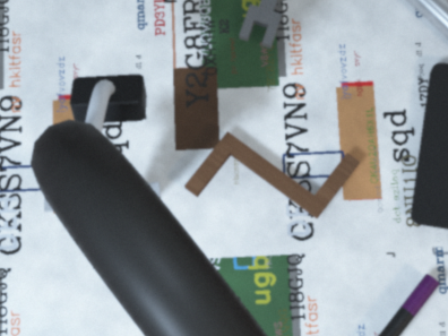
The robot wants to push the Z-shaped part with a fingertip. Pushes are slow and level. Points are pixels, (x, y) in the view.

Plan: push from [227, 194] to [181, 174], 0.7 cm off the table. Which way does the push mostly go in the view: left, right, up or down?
left

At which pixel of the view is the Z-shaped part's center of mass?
[272, 175]

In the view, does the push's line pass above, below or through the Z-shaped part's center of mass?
Below it

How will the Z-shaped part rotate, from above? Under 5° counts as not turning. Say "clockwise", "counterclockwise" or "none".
clockwise
